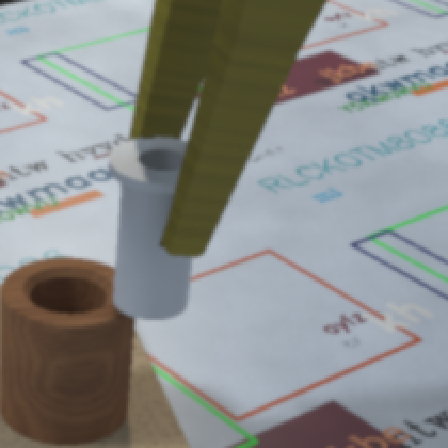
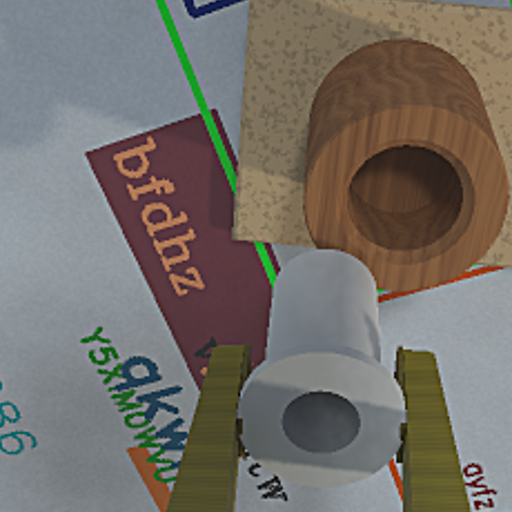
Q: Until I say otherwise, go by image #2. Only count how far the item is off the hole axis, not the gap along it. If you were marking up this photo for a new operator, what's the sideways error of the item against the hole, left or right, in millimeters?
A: Left, 12 mm
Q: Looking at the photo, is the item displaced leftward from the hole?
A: Yes
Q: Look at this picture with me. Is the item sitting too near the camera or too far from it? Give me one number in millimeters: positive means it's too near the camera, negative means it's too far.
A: -14 mm
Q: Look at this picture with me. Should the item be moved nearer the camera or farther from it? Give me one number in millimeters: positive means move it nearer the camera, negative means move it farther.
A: +14 mm
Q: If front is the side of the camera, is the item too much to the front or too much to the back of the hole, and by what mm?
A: Too much to the back, 14 mm.
